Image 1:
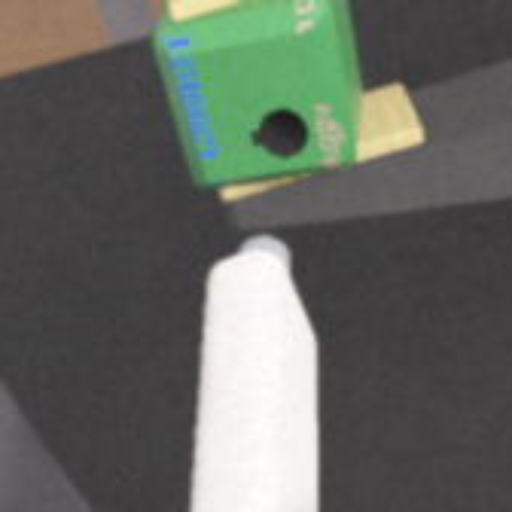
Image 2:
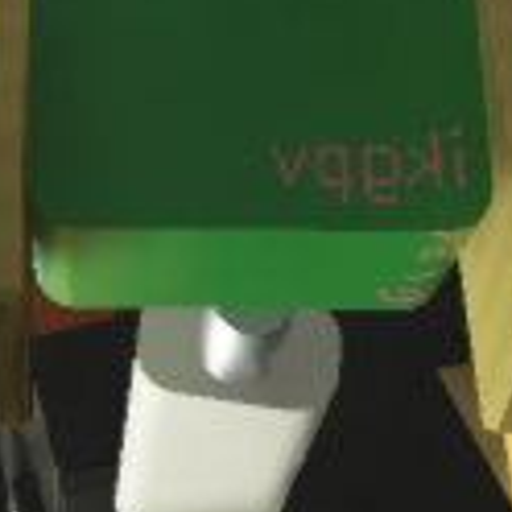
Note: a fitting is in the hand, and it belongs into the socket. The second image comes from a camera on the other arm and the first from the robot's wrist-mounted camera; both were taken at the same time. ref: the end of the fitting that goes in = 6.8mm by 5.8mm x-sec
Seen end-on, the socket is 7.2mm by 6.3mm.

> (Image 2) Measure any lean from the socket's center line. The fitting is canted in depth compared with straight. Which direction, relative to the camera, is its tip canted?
Away from the camera

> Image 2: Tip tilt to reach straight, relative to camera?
5° toward the camera.

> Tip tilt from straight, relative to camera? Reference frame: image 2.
5° away from the camera.
